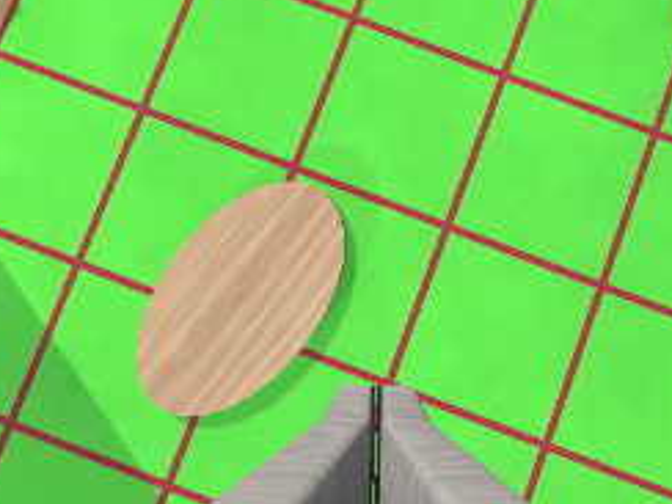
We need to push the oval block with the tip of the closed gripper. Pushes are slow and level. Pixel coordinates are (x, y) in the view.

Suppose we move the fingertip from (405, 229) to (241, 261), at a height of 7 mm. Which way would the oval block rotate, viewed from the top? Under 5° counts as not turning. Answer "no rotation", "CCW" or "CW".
CCW
